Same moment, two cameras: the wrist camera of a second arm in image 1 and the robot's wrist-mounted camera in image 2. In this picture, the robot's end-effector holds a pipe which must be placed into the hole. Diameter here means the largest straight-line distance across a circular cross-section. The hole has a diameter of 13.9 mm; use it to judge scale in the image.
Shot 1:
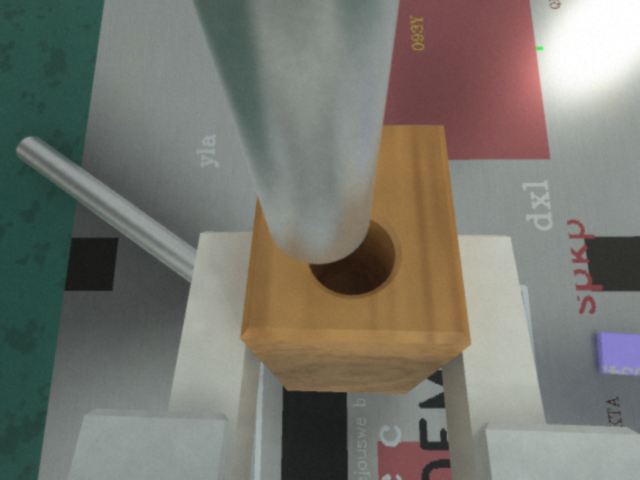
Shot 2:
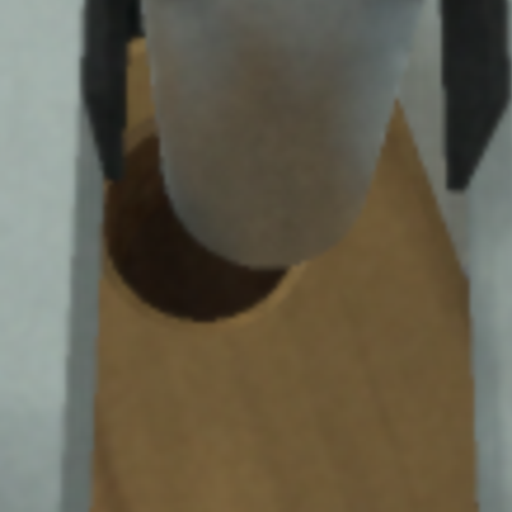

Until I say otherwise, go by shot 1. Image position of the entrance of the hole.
(351, 250)
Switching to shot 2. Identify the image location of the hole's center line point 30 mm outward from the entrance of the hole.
(194, 108)
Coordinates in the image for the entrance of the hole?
(201, 216)
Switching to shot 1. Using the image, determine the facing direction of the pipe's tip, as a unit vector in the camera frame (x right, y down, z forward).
[0.04, 0.44, 0.90]
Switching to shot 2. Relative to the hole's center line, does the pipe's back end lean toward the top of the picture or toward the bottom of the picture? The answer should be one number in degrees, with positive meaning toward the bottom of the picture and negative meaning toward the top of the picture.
0
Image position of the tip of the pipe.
(266, 161)
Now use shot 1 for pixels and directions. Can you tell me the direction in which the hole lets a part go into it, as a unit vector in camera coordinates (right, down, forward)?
[0.04, 0.44, 0.90]
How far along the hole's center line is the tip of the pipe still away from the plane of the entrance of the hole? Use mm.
10.6 mm
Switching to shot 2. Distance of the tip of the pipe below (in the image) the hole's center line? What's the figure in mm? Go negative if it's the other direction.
-1.4
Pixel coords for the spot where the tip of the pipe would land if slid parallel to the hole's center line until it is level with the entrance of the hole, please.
(264, 195)
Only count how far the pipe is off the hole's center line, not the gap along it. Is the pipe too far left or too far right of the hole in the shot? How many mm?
Right, 4.4 mm
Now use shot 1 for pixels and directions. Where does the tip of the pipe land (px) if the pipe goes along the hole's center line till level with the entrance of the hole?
(321, 250)
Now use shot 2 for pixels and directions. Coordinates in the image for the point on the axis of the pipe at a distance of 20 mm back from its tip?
(273, 77)
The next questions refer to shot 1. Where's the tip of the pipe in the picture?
(318, 217)
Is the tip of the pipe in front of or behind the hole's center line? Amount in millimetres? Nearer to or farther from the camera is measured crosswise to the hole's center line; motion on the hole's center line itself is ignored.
Behind, 0.1 mm
